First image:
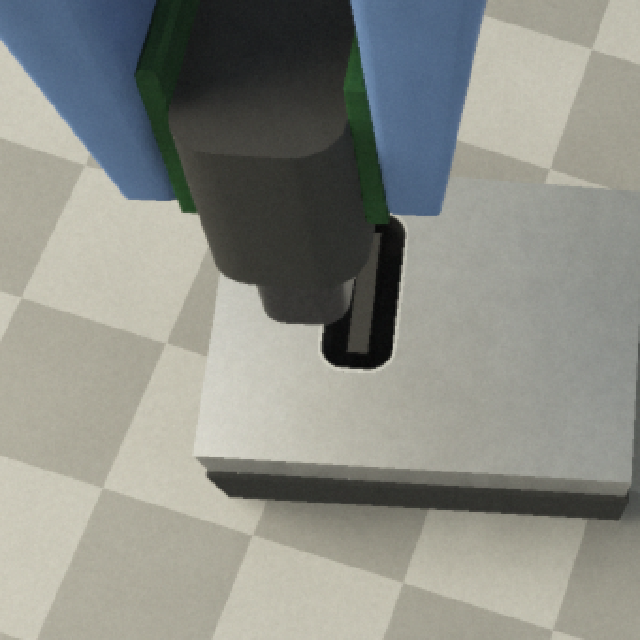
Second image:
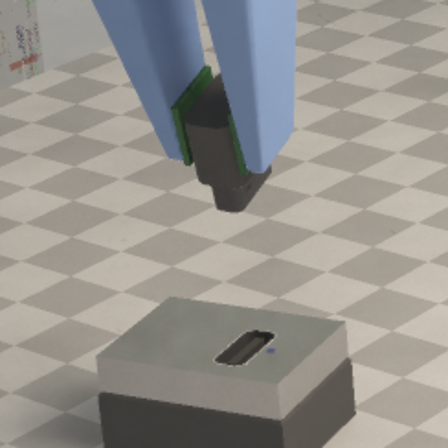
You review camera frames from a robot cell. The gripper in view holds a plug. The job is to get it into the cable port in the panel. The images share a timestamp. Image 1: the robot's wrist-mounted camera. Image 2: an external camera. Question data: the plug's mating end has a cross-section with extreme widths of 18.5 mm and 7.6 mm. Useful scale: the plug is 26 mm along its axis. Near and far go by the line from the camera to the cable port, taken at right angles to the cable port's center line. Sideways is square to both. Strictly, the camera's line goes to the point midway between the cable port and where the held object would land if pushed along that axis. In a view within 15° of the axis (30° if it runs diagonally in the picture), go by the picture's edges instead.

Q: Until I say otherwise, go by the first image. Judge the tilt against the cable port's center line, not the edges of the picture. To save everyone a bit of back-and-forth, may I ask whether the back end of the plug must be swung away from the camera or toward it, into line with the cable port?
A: Toward
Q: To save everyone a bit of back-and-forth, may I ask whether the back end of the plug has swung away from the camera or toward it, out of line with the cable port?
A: Away
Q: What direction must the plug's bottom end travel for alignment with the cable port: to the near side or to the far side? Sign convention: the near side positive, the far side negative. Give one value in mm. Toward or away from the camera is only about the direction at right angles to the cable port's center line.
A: -6.7
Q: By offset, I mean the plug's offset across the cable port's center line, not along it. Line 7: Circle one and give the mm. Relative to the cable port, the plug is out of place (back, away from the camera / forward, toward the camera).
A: Forward, toward the camera, 6.7 mm
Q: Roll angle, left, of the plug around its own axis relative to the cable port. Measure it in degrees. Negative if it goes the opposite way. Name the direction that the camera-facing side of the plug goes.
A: 0.0
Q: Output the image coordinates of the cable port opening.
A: (363, 289)
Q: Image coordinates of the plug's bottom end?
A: (318, 238)
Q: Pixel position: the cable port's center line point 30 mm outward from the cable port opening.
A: (334, 196)
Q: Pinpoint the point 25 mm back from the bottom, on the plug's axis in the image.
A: (277, 49)
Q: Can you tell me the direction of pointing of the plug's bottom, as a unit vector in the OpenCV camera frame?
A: [-0.07, 0.56, 0.82]
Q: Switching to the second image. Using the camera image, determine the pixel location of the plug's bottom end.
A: (244, 189)
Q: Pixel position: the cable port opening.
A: (245, 347)
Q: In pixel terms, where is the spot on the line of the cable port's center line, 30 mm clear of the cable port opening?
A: (234, 231)
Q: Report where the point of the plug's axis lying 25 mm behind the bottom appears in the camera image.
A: (225, 102)
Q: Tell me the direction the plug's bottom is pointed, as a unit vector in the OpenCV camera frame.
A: [0.12, 0.77, 0.63]
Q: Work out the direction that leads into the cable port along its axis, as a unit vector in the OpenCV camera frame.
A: [0.05, 0.91, 0.42]
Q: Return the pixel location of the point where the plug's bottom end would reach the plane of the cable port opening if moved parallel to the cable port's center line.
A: (258, 335)
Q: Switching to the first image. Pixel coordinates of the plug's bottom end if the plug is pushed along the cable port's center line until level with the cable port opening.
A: (359, 348)
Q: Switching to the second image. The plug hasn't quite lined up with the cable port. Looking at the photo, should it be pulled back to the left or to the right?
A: It should be pulled back to the left.
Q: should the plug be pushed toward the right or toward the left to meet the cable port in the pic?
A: toward the left
